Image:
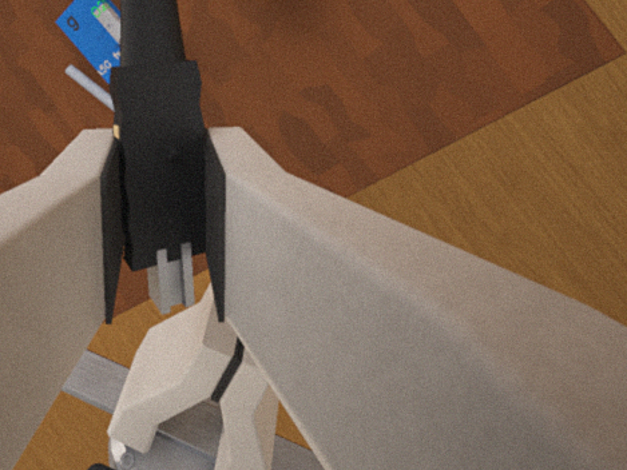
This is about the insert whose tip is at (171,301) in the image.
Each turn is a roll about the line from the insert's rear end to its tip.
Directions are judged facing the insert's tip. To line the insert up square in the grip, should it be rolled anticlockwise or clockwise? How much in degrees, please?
Anticlockwise, 21°
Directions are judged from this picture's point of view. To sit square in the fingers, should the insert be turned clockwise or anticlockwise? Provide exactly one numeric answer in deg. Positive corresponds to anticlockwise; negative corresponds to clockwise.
-21
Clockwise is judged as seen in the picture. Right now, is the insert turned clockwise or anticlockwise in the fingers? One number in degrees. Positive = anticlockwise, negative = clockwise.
21
